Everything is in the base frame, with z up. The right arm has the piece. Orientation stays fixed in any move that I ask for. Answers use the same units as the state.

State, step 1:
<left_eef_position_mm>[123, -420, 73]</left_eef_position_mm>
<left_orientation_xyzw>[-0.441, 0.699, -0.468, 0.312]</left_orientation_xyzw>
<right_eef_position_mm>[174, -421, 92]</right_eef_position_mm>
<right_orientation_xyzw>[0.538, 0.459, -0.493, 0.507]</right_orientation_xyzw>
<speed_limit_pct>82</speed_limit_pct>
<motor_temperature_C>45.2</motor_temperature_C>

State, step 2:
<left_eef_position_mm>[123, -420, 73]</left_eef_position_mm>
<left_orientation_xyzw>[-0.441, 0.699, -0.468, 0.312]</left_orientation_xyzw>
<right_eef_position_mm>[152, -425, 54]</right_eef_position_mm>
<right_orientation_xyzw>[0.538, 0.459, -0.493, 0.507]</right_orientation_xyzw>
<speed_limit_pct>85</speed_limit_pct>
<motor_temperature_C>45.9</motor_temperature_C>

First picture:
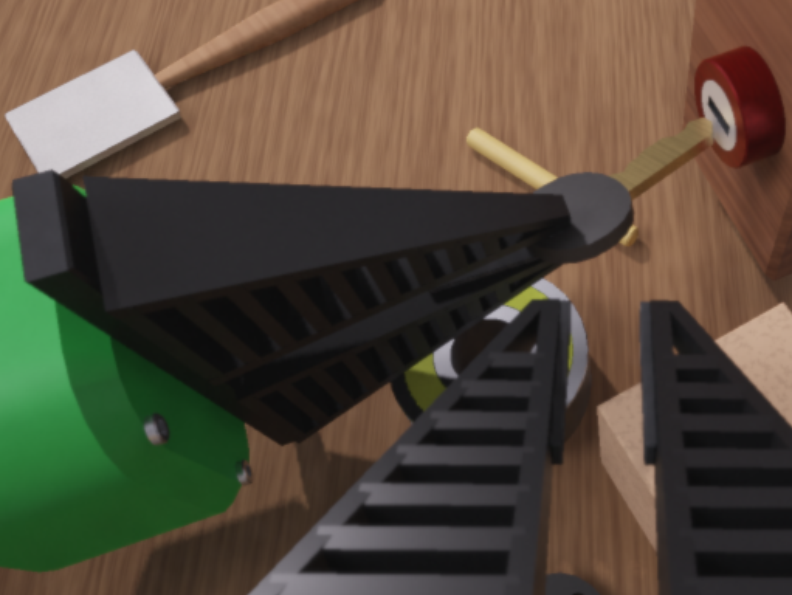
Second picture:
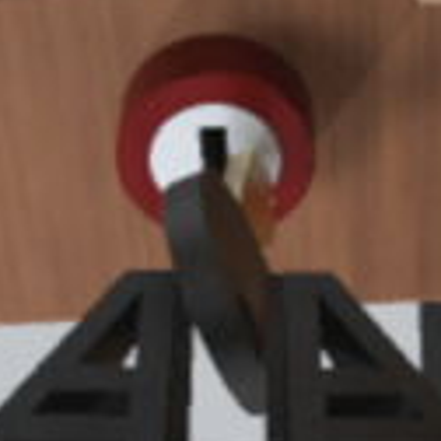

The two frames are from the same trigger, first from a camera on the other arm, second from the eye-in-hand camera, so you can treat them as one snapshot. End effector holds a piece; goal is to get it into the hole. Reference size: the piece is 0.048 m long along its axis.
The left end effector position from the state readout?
[123, -420, 73]
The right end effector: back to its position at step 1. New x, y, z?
[174, -421, 92]
